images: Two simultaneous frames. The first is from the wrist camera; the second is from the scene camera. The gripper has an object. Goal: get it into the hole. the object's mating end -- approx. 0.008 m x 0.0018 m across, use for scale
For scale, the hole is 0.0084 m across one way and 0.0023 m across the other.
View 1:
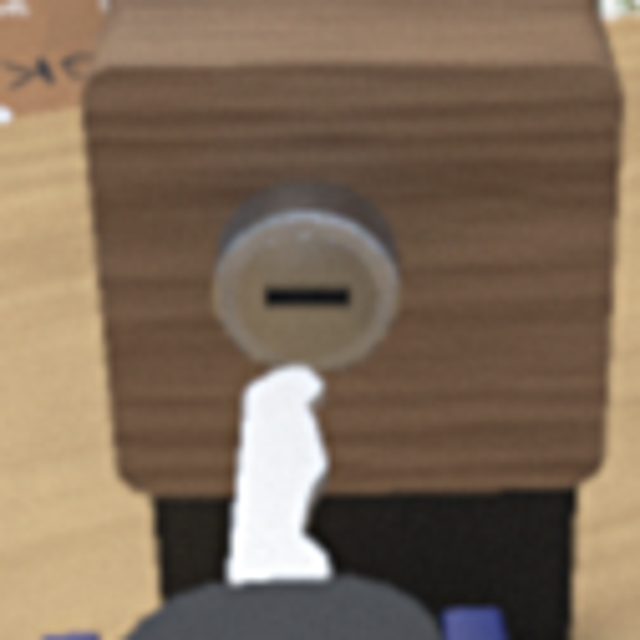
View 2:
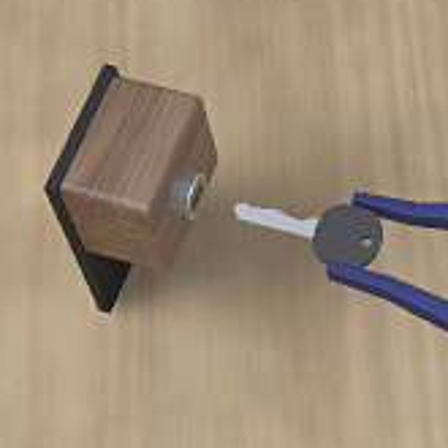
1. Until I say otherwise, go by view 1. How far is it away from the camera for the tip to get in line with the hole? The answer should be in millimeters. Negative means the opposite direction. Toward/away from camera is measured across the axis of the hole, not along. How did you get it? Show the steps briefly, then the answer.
View 1: tip at (294, 377), hole at (306, 297)
View 2: tip at (235, 208), hole at (197, 196)
Let g be the gap along the axis, d the offset away from view 1's camera, and s the offset to the right in view 1
s ≈ -0.7 mm
In view 1 it looks 7.4 mm out along the axis: 0.49 g + 0.87 d = 7.4
In view 2 it looks 14.6 mm out along the axis: 0.95 g + 0.26 d + 0.15 s = 14.6
Solving: g = 15.5 mm, d = -0.3 mm
Final answer: +0.3
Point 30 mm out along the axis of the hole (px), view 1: (298, 470)
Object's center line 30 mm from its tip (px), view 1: (283, 579)
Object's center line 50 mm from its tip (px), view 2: (363, 241)
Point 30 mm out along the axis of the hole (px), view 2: (273, 216)
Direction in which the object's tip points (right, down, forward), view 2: [-0.96, -0.23, 0.16]
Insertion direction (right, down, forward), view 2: [-0.96, -0.23, 0.16]
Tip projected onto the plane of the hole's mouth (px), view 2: (196, 197)
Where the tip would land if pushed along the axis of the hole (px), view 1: (299, 294)
